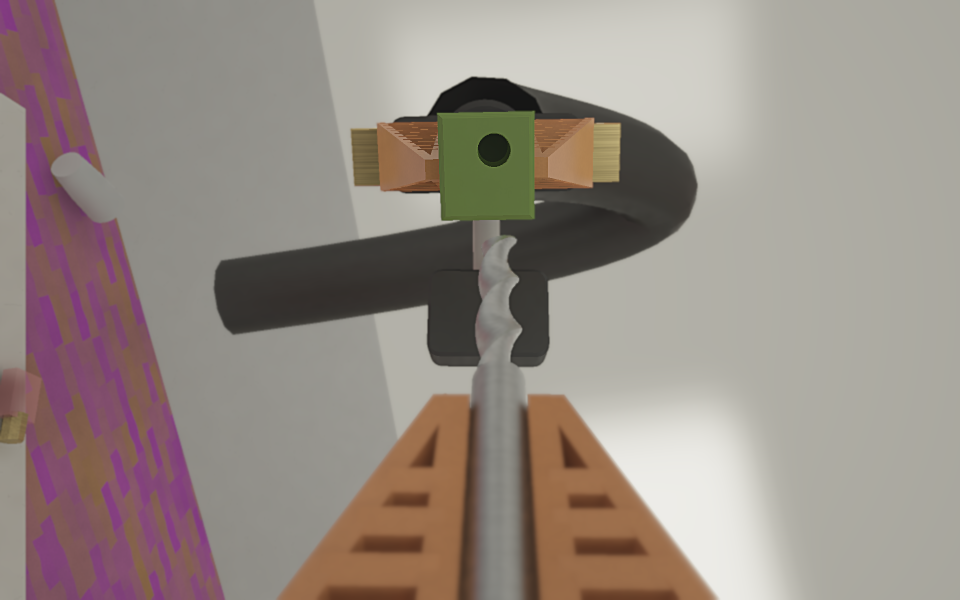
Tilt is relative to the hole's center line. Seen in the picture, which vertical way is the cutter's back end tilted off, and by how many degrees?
Down, 12°

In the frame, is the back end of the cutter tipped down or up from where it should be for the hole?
down

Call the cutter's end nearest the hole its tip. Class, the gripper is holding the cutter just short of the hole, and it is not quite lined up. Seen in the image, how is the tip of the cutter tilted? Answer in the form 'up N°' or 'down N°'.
up 12°

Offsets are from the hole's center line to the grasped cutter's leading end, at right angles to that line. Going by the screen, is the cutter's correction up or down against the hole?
The correction is up on the screen.

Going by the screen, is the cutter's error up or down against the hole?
The error is down on the screen.

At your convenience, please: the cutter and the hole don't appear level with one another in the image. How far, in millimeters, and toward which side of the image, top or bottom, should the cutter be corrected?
Toward the top, 16.2 mm
